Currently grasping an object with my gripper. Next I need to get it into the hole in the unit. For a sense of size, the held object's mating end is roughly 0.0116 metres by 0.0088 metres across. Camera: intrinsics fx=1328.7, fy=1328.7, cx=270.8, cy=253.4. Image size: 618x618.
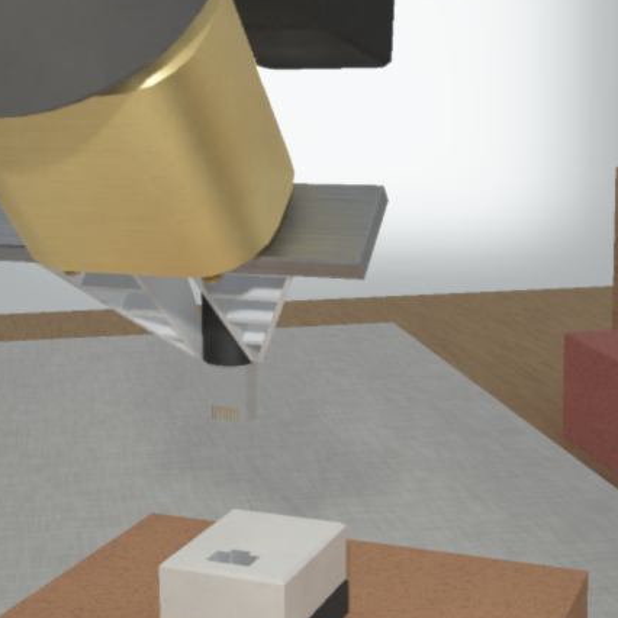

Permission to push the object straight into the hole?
Yes. It's lined up and straight, so slide it straight in.
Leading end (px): [230, 418]
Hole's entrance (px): [232, 558]
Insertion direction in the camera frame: [0.02, 0.99, 0.15]
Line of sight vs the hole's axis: 69°
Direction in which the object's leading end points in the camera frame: [0.01, 0.99, 0.15]
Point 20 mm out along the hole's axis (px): [231, 483]
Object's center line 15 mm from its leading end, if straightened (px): [229, 360]
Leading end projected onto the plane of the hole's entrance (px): [233, 558]
